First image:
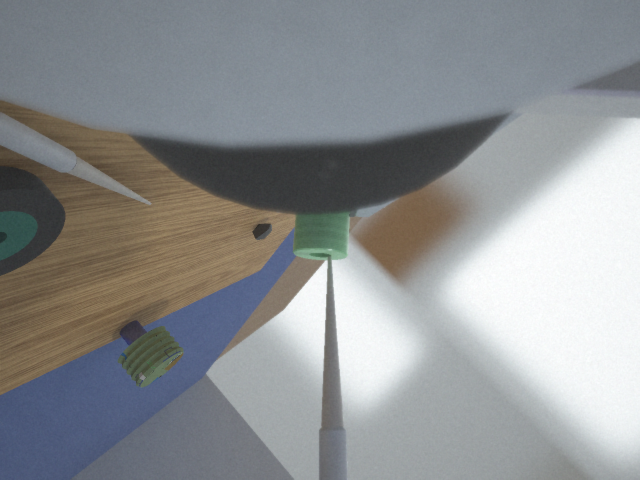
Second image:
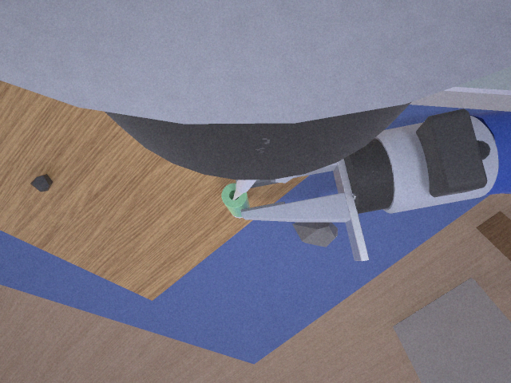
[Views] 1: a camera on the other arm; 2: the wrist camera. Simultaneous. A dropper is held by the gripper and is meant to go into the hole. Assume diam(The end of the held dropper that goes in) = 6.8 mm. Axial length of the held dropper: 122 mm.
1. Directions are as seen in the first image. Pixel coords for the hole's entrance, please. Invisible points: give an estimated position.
[320, 255]
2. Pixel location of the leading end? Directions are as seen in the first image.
[329, 256]
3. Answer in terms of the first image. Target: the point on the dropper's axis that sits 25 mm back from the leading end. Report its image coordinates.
[330, 327]
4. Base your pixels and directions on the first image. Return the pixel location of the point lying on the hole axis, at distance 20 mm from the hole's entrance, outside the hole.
[316, 312]
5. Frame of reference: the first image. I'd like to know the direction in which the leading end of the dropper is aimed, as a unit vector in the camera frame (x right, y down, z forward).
[-0.01, -0.91, 0.41]
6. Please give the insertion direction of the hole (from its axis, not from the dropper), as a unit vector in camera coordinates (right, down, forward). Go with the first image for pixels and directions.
[0.06, -0.97, 0.24]
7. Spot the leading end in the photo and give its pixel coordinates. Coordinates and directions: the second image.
[233, 199]
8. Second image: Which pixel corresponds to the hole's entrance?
[234, 195]
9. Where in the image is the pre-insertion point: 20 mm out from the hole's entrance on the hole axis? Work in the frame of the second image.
[231, 189]
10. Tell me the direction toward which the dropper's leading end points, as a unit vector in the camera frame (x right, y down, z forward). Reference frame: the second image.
[-0.16, 0.17, 0.97]
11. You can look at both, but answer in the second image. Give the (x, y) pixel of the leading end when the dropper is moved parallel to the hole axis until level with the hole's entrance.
[233, 199]
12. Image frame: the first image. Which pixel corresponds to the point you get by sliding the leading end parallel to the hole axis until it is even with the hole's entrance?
[329, 256]
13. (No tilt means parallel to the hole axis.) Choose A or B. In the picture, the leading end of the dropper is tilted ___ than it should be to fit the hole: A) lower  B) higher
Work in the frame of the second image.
B
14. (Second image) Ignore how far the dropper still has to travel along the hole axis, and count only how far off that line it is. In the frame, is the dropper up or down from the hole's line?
It's down from the line in the frame.
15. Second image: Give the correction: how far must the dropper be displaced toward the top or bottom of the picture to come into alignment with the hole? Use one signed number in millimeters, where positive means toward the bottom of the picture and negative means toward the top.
-3 mm
